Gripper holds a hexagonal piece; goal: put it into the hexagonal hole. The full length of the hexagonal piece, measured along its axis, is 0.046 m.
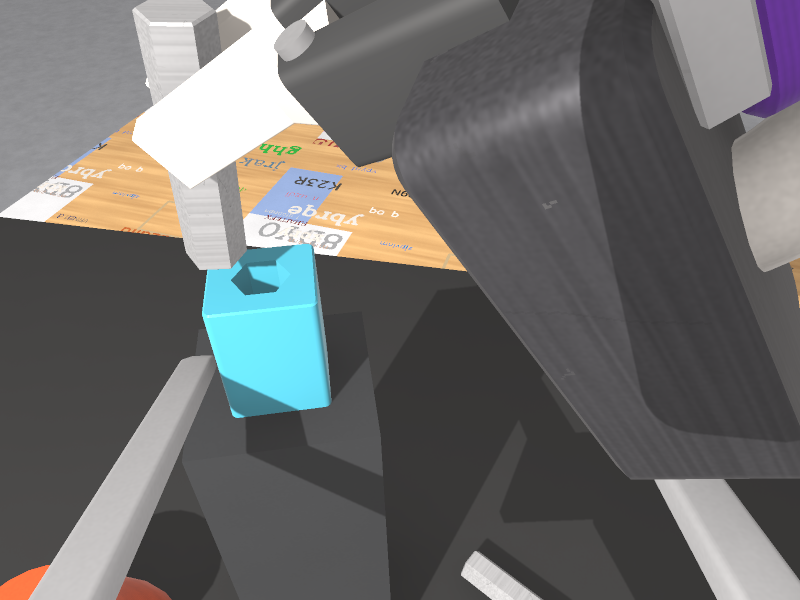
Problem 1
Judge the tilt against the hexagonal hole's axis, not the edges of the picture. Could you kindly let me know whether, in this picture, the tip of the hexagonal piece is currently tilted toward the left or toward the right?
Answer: The tip is tilted toward the left.
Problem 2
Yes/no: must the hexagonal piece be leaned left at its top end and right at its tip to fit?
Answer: yes
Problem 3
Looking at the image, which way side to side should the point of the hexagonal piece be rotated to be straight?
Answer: Right
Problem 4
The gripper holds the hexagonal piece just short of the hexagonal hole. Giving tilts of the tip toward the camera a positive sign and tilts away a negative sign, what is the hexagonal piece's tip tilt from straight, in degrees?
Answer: -6.8°
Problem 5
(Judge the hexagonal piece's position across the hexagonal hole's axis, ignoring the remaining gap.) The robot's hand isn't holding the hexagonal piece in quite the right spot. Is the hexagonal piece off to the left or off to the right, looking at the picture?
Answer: It's off to the left.
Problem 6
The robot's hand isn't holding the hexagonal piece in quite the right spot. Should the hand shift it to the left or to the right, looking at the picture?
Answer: It should shift it to the right.
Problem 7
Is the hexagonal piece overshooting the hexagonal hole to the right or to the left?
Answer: left
